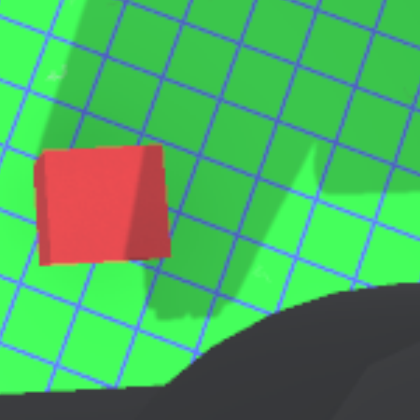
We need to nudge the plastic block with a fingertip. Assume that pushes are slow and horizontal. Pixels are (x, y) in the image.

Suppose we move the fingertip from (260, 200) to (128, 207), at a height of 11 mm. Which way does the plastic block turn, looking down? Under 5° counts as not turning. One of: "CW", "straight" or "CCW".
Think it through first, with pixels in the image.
In the image, it goes mostly left.
The center of mass is at (97, 208).
The push's line passes through the center of mass.
Pushing left, through the center of mass, slides it with almost no turn.
Answer: straight
